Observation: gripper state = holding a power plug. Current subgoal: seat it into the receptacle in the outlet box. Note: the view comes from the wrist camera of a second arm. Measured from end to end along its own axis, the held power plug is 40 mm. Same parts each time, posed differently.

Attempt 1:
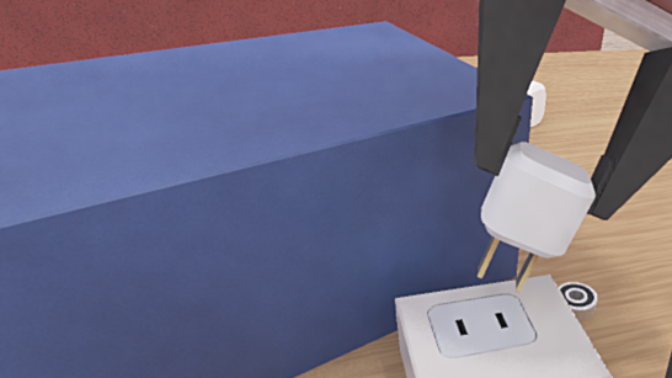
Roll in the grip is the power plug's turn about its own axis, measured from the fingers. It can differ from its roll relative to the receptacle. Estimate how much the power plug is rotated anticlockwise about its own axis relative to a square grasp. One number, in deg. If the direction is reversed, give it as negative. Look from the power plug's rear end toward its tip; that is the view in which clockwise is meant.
-1

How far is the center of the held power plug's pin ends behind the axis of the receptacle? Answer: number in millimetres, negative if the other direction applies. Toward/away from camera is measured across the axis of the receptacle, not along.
12

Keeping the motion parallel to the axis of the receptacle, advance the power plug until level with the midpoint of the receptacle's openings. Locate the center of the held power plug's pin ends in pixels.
(497, 299)

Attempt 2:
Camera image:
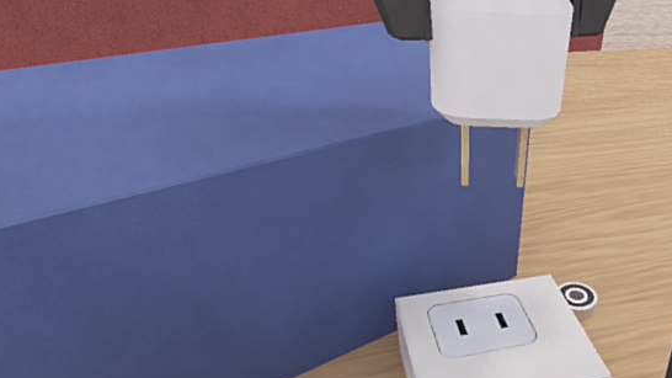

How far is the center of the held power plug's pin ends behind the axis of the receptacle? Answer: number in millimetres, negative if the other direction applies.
-5

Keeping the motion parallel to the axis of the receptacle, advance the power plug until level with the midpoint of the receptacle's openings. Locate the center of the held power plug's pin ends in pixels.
(484, 334)

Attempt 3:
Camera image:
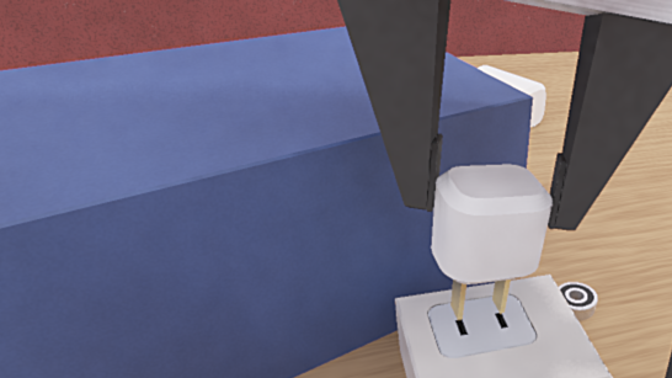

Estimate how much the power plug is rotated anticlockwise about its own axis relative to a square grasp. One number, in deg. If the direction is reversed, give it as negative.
24

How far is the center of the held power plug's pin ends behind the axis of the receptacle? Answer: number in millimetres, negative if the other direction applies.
-5

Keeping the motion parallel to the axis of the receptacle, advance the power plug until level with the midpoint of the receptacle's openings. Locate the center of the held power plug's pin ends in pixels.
(476, 335)

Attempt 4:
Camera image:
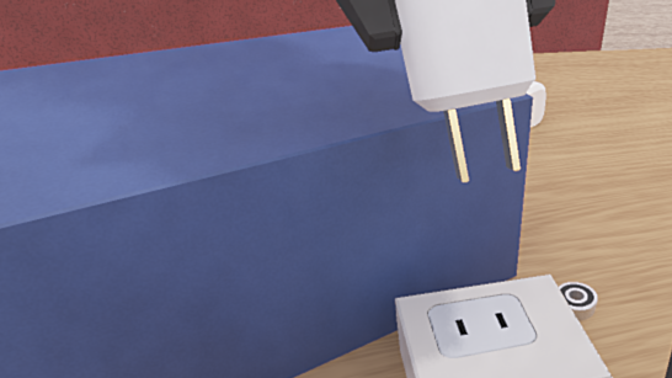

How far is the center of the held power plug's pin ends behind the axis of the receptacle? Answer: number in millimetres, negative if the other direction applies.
-2

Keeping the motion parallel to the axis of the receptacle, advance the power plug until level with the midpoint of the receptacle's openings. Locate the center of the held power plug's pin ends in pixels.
(481, 327)
